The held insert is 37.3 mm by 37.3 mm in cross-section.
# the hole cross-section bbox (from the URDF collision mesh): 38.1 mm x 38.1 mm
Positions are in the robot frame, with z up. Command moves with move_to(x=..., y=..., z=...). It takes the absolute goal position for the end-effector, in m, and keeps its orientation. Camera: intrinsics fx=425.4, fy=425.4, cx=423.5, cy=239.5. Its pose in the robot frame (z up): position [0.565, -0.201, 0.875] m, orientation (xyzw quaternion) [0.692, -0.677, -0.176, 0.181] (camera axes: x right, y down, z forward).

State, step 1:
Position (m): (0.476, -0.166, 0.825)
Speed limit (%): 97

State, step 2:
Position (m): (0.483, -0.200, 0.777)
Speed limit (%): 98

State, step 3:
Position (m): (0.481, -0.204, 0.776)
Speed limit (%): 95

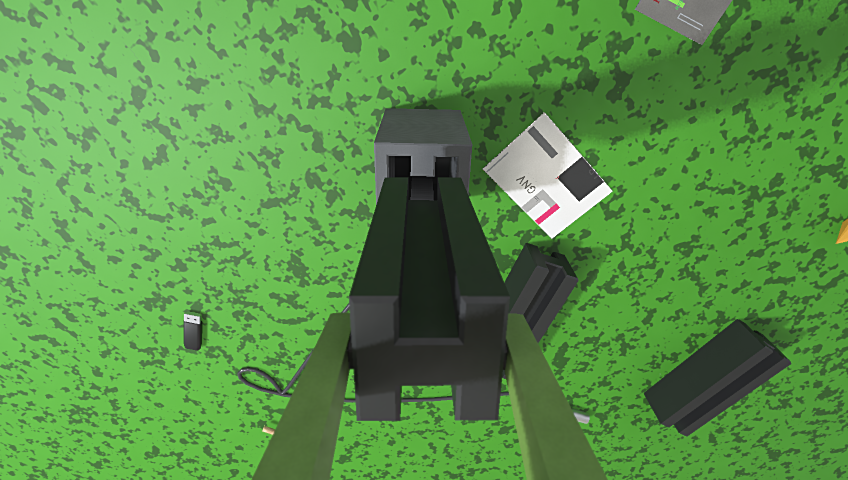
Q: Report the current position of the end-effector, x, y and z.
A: (0.481, -0.204, 0.776)
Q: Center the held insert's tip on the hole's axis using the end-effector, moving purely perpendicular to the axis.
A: move_to(x=0.481, y=-0.204, z=0.776)
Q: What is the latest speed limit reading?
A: 95%
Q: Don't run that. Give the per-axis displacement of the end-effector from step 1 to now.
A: (0.005, -0.038, -0.049)
